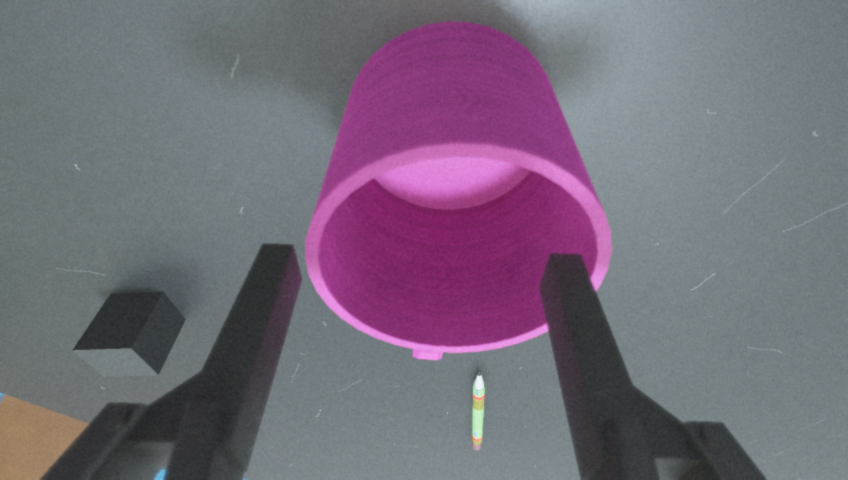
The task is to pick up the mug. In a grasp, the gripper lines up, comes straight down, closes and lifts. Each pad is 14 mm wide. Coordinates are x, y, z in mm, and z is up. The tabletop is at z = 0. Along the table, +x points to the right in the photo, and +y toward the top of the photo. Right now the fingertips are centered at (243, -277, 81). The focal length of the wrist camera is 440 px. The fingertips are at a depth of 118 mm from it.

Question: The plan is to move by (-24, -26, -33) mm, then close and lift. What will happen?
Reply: It's held firmly, and lifts cleanly.
